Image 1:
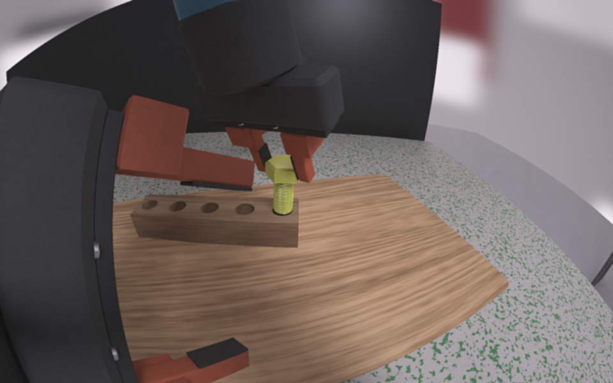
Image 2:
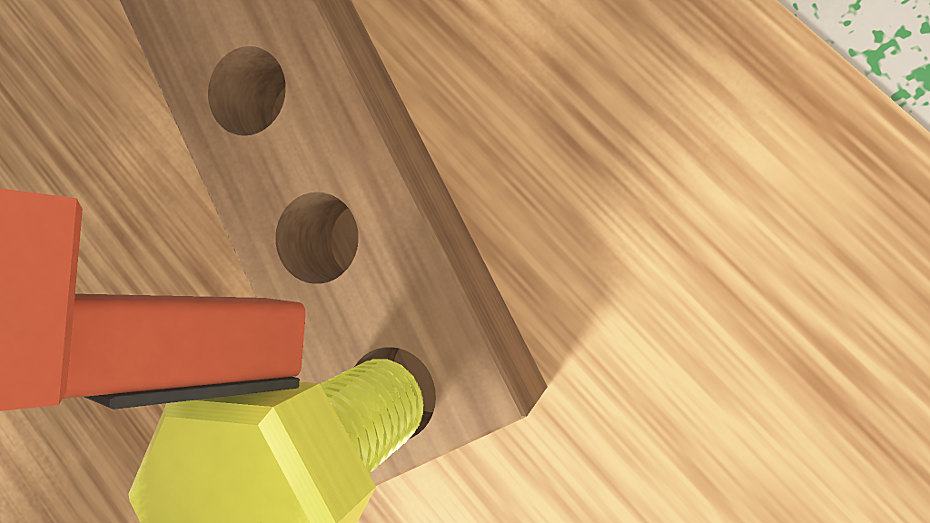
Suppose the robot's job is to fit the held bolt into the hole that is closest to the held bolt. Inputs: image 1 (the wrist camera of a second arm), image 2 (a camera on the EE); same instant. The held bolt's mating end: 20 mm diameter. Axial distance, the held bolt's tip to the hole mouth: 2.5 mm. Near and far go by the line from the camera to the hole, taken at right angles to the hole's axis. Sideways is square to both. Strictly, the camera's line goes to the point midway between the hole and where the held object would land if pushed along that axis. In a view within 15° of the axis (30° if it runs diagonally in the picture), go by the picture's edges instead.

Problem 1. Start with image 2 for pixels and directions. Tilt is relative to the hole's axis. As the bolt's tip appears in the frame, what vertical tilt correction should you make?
Tip tilted down

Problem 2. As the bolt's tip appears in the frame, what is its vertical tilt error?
Tip tilted up

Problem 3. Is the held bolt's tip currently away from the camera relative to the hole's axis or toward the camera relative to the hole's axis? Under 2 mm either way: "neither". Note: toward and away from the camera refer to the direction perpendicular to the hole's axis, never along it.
neither

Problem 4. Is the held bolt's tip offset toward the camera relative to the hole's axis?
no

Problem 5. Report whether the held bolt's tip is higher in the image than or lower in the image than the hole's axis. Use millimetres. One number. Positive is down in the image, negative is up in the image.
+1

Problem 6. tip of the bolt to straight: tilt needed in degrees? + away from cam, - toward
+5°

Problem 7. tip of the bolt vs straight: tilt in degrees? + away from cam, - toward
-5°

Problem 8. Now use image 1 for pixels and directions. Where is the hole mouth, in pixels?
(282, 210)

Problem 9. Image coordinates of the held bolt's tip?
(282, 208)

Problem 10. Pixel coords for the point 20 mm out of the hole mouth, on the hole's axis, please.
(282, 193)

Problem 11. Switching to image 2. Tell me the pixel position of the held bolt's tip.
(384, 400)

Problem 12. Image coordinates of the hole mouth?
(390, 394)

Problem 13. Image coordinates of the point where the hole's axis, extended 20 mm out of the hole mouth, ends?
(352, 415)

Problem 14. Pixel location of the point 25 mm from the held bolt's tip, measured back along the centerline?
(325, 440)

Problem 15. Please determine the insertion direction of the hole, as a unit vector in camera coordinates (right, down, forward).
[0.26, -0.01, 0.96]

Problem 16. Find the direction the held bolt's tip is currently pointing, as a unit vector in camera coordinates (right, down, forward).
[0.32, -0.09, 0.94]

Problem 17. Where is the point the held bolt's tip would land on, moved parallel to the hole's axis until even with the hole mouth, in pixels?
(388, 398)

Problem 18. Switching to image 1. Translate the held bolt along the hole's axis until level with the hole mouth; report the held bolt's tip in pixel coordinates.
(282, 210)

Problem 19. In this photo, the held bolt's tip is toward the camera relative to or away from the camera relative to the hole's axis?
toward

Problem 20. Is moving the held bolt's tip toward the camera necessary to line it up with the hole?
no
